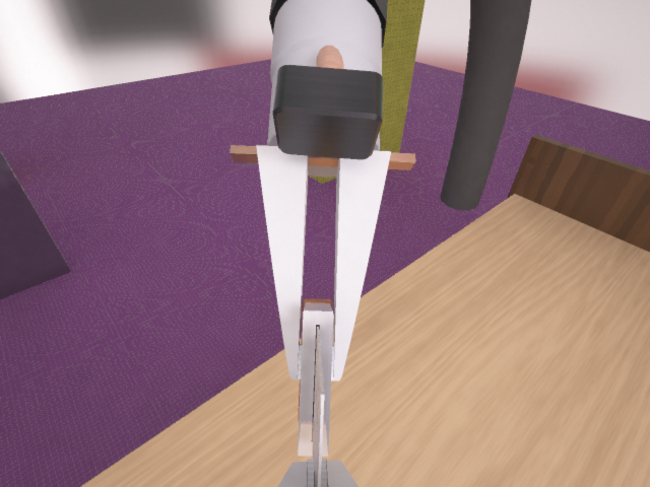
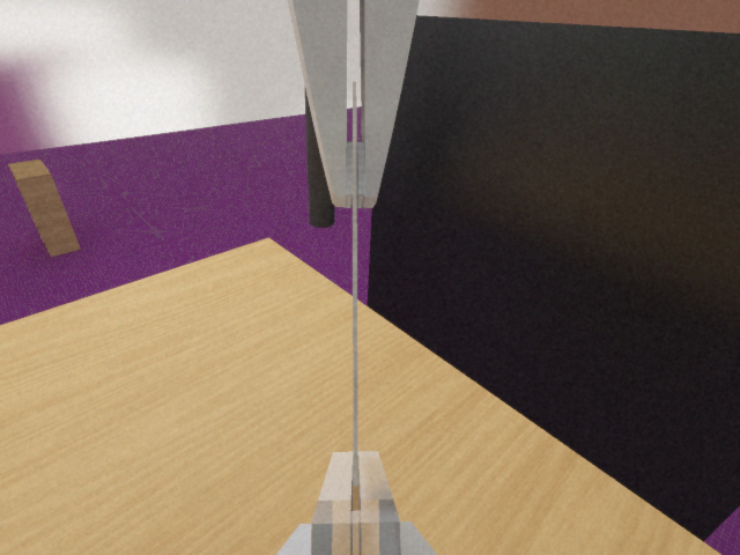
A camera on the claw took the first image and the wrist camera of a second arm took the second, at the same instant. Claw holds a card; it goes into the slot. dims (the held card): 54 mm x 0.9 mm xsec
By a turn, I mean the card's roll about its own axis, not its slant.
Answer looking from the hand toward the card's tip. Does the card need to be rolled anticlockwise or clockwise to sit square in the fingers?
anticlockwise

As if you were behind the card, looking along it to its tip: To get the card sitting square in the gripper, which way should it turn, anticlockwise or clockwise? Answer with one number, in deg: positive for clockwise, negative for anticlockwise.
-3

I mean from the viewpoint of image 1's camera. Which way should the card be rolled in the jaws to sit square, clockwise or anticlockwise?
anticlockwise

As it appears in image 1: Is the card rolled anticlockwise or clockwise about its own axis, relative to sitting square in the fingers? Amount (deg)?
clockwise, 3°
